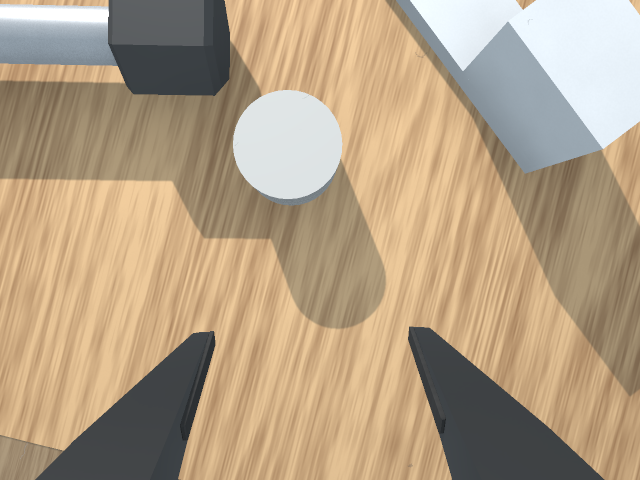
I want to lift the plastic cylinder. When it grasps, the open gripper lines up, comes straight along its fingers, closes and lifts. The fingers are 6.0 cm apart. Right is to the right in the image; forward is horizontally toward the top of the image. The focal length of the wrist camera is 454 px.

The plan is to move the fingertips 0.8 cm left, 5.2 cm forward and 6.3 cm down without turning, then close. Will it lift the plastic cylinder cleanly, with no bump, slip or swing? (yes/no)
no

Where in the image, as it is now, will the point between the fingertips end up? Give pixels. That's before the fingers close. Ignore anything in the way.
[293, 189]

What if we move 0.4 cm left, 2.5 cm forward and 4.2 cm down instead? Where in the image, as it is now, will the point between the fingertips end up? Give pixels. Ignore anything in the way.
[302, 252]

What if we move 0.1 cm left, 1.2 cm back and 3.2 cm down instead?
[307, 347]

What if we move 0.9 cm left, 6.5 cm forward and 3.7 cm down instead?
[289, 150]

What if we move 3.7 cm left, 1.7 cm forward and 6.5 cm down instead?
[230, 268]

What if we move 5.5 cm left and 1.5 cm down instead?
[149, 326]

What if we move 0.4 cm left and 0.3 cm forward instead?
[299, 325]

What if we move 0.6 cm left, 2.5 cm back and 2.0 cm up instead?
[290, 444]

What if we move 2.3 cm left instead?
[236, 335]
